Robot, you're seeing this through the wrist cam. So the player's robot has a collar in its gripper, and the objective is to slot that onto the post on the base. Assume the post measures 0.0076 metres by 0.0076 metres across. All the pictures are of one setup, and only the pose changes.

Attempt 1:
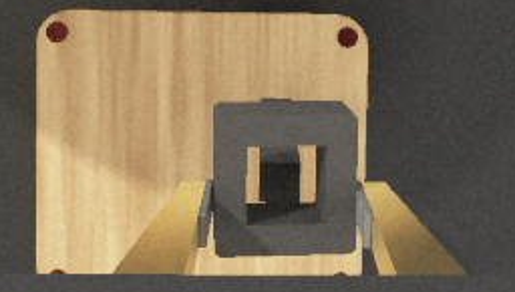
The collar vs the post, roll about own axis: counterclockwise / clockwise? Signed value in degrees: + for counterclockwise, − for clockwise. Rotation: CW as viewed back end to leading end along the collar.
0.6

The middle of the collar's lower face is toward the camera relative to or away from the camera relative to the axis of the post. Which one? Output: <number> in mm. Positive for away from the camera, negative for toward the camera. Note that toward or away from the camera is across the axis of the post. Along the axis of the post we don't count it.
-4.1
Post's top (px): (279, 182)
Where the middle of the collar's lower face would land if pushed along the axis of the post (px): (278, 161)

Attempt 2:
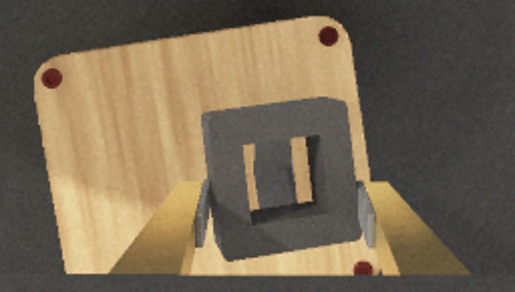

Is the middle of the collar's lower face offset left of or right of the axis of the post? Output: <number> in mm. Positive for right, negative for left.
-0.4

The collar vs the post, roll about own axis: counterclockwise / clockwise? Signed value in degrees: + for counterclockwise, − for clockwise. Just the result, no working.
-2.7

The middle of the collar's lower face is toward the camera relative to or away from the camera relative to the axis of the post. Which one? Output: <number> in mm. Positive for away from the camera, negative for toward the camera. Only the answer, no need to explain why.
-7.0
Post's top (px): (275, 188)
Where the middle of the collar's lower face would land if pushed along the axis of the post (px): (272, 153)

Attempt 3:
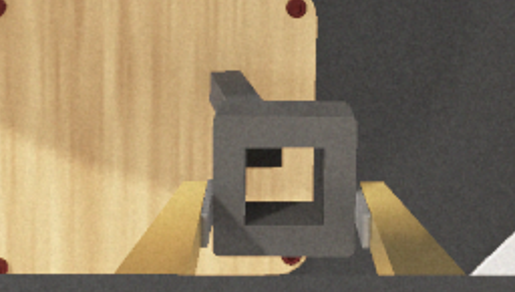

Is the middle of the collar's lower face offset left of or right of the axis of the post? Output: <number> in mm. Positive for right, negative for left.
3.3

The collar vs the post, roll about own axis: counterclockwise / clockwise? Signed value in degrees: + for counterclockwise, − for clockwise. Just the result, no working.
0.6

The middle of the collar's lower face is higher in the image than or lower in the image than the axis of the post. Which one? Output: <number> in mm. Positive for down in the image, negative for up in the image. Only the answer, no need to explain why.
2.9
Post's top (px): (262, 147)
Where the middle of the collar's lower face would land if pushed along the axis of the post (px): (280, 162)

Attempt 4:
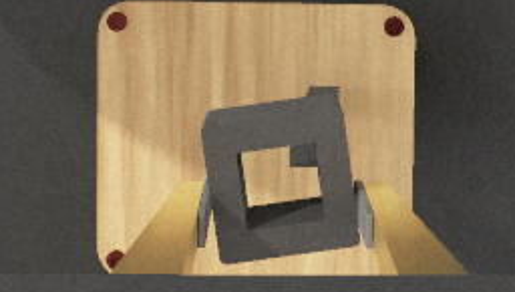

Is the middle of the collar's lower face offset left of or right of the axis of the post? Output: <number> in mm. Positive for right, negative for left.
-4.8

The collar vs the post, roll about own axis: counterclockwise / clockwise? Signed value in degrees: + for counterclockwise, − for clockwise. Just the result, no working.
8.4

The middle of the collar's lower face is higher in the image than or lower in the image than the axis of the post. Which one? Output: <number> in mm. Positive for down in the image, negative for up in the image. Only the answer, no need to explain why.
1.3
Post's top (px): (309, 147)
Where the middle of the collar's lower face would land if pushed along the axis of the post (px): (285, 153)

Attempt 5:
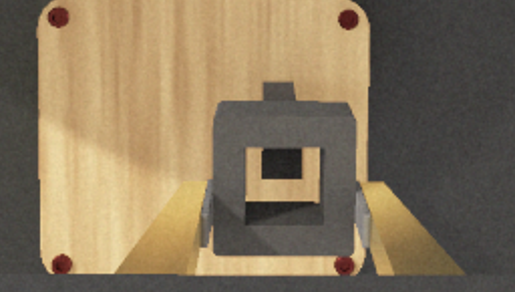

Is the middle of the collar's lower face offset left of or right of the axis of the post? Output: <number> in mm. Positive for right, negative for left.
0.0

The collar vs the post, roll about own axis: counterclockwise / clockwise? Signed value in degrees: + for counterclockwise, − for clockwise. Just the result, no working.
0.0

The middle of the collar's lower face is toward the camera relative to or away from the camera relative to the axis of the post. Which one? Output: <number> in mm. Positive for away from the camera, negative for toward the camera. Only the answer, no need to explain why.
0.0
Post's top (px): (282, 159)
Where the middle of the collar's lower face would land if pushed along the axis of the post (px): (282, 159)

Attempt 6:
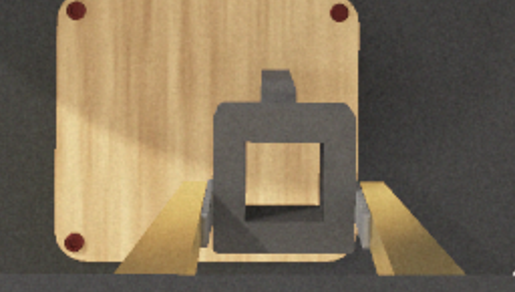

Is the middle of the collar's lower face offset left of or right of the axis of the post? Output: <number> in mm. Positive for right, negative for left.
0.3

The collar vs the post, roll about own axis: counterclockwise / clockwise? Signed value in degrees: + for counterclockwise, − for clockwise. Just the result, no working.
0.0

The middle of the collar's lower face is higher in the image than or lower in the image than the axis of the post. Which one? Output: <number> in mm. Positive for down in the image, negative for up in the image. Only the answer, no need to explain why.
7.5
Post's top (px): (278, 110)
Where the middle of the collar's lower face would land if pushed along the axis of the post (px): (280, 146)

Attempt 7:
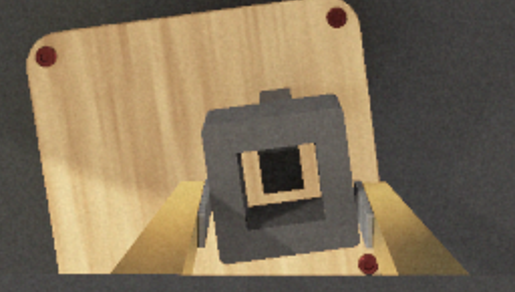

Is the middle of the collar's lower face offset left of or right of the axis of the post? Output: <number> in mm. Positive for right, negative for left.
-0.2

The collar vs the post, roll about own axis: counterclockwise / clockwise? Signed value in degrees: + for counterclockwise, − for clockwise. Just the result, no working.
0.0

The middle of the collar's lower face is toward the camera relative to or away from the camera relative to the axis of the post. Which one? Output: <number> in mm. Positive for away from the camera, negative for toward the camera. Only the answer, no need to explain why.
-1.5
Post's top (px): (281, 171)
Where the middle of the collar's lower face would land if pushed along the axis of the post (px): (279, 163)

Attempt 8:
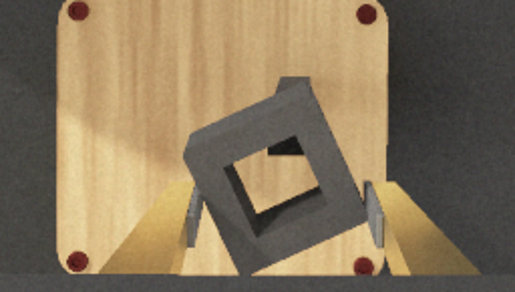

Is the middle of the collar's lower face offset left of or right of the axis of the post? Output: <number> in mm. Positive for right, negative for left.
-2.4

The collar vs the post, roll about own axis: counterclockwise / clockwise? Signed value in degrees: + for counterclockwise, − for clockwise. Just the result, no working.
25.2

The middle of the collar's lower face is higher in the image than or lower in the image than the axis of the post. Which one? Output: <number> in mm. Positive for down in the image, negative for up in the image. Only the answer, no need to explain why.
5.2
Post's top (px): (288, 135)
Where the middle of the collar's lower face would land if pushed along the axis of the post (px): (275, 163)
